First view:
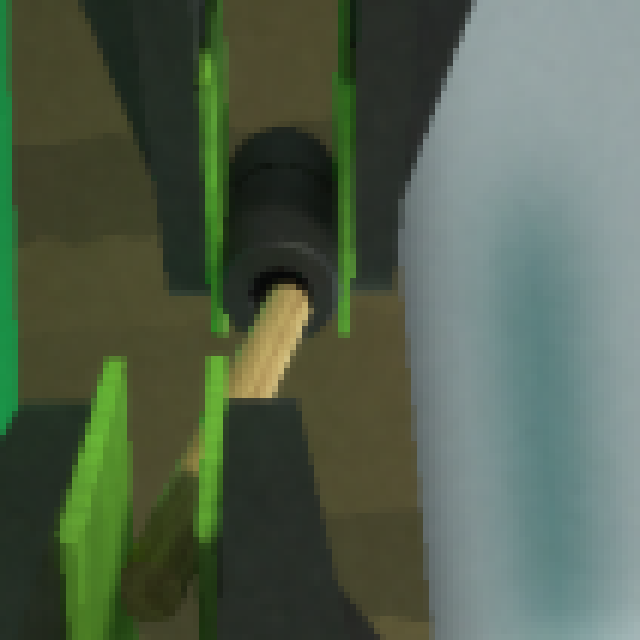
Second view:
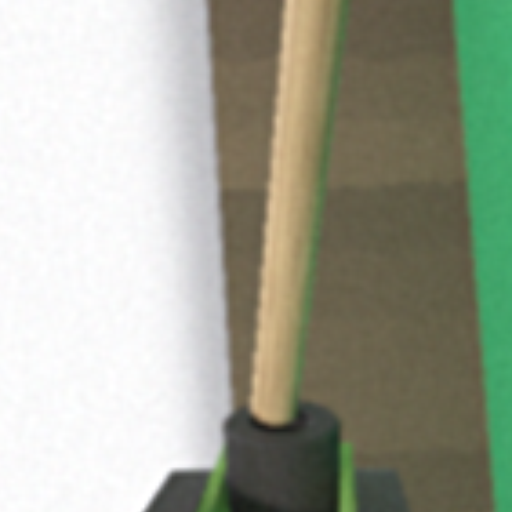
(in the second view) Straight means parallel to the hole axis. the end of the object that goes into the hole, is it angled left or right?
left

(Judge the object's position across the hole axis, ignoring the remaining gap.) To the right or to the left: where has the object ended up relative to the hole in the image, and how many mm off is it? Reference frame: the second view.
To the left, 0.6 mm

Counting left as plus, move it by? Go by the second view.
-0.6 mm

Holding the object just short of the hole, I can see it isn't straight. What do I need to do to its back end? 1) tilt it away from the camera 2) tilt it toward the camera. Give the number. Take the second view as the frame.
1

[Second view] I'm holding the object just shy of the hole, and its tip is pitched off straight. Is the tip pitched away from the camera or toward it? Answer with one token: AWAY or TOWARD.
AWAY
